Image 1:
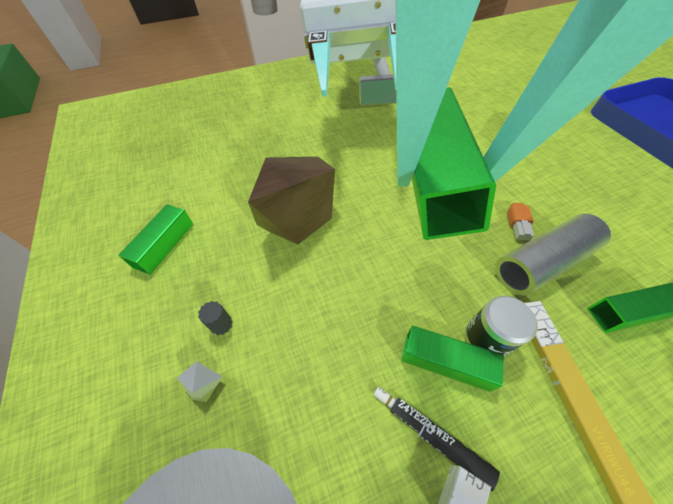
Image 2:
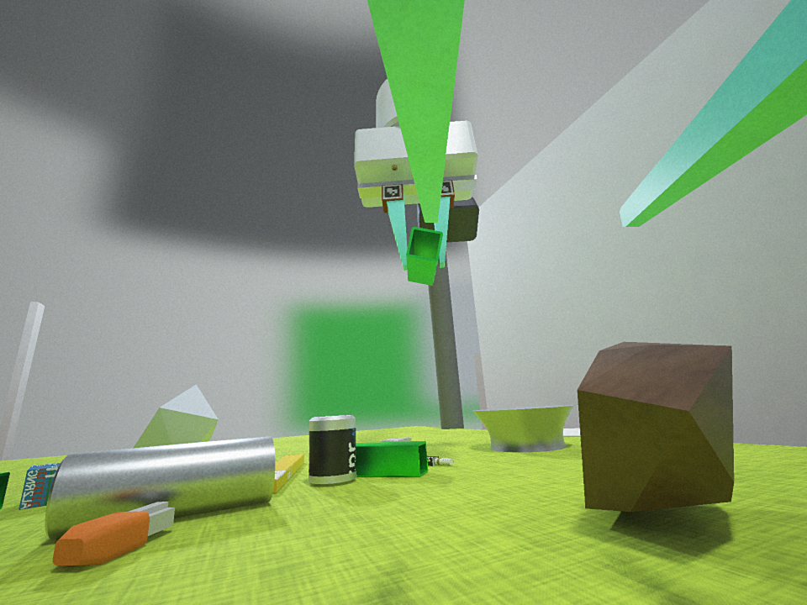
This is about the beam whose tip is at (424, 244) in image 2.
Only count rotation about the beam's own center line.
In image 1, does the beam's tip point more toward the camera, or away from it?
away
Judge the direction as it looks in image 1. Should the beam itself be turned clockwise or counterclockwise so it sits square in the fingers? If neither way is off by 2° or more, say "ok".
clockwise
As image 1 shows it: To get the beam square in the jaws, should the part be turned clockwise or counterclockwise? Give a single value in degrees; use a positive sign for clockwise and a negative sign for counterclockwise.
15
